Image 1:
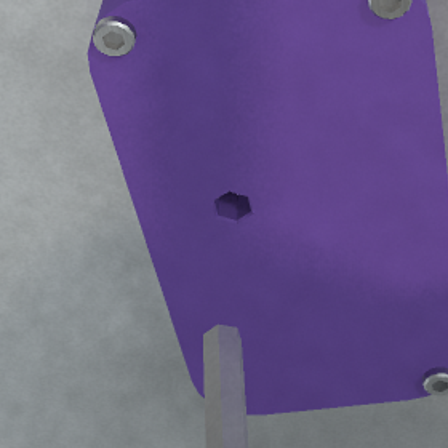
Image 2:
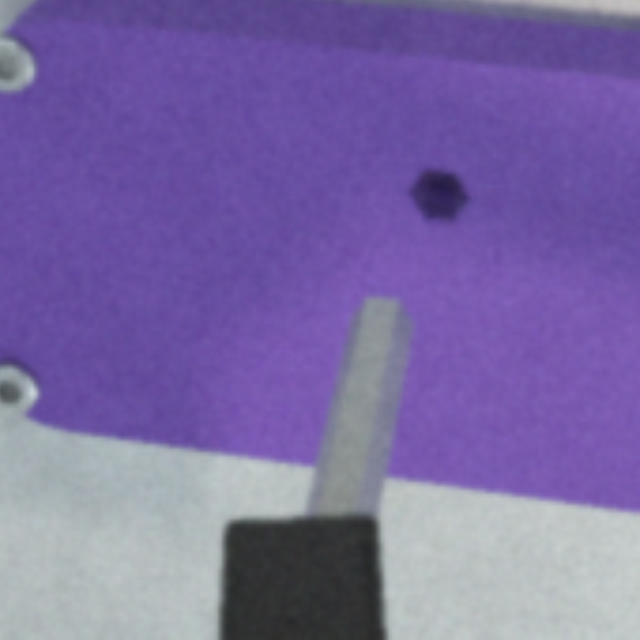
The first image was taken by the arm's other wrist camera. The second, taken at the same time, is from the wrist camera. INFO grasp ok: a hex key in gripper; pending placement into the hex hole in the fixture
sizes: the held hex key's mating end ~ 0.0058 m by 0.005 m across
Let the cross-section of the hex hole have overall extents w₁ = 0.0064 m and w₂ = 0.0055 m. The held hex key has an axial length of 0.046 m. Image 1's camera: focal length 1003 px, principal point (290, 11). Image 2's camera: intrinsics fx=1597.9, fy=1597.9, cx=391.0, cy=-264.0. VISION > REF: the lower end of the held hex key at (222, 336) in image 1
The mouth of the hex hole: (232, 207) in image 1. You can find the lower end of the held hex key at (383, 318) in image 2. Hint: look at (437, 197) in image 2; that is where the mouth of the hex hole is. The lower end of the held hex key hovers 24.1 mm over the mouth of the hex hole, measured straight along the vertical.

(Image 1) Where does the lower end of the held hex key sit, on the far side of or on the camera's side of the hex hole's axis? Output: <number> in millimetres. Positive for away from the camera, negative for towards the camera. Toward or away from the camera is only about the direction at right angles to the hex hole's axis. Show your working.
Image 1: tip at (222, 336), hex hole at (232, 207)
Image 2: tip at (383, 318), hex hole at (437, 197)
Let g be the gap along the axis, d the offset away from image 1's camera, and s the offset to the right in image 1
s ≈ -0.1 mm
In image 1 it looks 18.1 mm out along the axis: 0.68 g + 0.73 d = 18.1
In image 2 it looks -2.2 mm across the axis (right is positive): -1.0 d - 0.08 s = -2.2
Solving: g = 24.2 mm, d = 2.2 mm
Answer: 2.2

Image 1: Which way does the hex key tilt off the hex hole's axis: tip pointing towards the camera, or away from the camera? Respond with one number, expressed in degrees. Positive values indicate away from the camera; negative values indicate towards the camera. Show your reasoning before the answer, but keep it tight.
If it were straight, the hex key would be seen about 50° from end-on
It's seen about 48° from end-on
Its back end leans 50 - 48 = 2° towards the camera, so its tip points away from the camera
Answer: 2

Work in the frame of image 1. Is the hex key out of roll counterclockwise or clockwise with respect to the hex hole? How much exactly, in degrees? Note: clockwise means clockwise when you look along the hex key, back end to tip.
Counterclockwise, 1°

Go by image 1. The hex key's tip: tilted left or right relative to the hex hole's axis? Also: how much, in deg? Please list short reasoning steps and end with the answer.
Tip at (222, 336)
10 mm back along its center line: (224, 393)
If it were straight, that would be at (217, 395)
The difference has a component of 7.0 px right
At about 7.43 px/mm, that's 7.0 / 7.43 = 0.9 mm
Its back end leans asin(0.9 / 10) = 5° that way, so its tip points left
Answer: Left, 5°

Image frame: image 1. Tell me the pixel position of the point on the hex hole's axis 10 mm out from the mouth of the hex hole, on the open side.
(229, 252)

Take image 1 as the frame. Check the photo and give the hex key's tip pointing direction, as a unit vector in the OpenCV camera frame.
[-0.09, -0.49, 0.86]

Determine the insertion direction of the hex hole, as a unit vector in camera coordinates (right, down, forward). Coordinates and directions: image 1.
[0.00, -0.53, 0.85]

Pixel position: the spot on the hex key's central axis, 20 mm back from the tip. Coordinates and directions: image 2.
(348, 483)

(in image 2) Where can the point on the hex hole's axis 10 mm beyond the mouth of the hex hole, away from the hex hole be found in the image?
(425, 246)

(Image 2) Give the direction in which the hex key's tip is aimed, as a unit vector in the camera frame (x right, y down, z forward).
[0.14, -0.32, 0.94]

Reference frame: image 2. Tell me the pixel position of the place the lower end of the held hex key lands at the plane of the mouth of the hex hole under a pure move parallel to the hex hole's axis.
(418, 189)

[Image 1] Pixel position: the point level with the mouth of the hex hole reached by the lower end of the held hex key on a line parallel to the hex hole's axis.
(231, 217)

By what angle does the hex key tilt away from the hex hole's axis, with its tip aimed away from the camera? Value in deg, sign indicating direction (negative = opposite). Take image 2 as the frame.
-6
